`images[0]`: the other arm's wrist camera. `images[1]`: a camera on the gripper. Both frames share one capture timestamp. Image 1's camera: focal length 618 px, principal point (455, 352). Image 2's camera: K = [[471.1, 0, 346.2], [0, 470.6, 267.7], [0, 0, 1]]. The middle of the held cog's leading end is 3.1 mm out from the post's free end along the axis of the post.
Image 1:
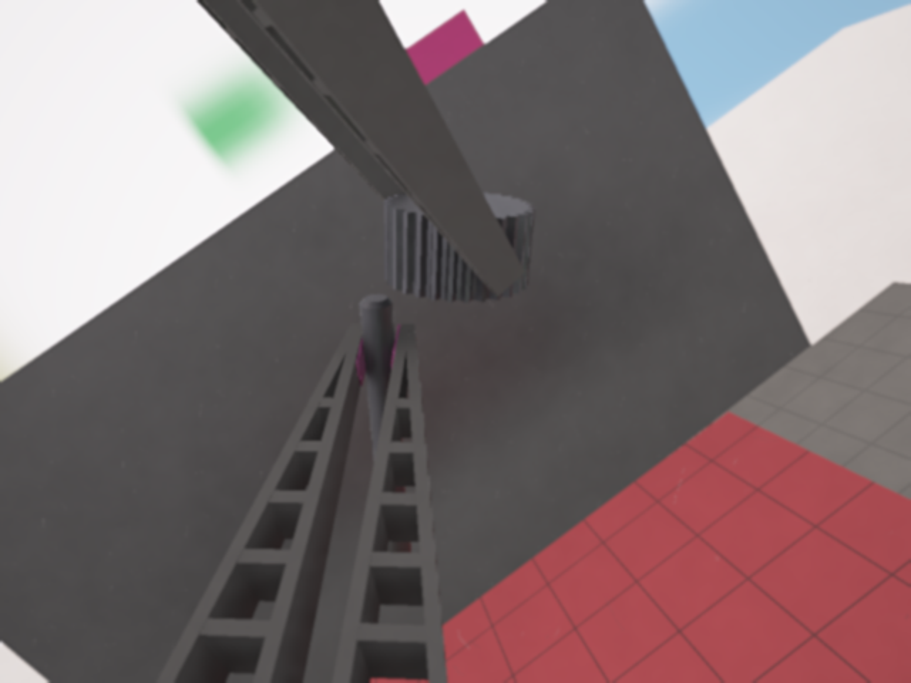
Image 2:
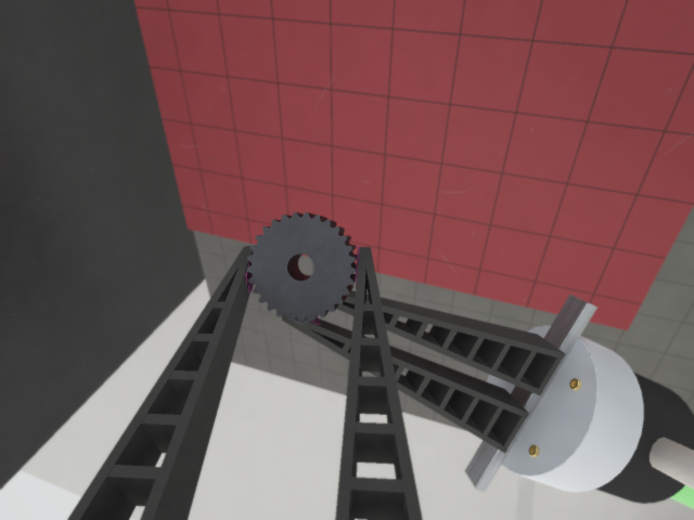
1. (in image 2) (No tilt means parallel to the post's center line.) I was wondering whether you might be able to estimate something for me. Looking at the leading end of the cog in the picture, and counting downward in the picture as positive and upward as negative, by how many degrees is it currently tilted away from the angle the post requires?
+4°
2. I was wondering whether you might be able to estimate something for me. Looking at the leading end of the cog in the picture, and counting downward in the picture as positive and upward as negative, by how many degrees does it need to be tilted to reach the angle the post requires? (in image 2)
-4°
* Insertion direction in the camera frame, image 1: [0.02, 0.90, 0.43]
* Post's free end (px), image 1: (375, 297)
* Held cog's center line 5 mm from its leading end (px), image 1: (457, 258)
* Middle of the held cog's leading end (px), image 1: (456, 278)
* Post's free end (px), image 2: (300, 315)
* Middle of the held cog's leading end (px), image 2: (310, 263)
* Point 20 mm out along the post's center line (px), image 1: (368, 212)
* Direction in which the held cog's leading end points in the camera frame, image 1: [-0.04, 0.91, 0.41]
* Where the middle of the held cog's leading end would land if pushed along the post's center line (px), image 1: (456, 291)
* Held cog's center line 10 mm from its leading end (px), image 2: (305, 265)
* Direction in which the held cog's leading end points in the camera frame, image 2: [0.09, -0.07, 0.99]
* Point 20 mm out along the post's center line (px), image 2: (288, 329)
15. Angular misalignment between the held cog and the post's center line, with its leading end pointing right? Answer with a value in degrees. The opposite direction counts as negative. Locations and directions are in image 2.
0
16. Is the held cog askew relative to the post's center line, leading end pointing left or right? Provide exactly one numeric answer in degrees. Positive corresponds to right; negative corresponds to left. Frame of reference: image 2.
0
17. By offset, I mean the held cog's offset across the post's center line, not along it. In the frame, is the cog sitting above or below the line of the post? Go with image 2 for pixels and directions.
Above
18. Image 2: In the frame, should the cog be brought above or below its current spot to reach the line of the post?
Below
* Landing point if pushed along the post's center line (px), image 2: (311, 262)
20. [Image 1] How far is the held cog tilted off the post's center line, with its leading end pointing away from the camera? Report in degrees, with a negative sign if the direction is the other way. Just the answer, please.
-1
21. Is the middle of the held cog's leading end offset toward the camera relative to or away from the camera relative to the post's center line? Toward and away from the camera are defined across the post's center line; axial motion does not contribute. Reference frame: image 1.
Away
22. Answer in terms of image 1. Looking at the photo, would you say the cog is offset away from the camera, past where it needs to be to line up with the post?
Yes
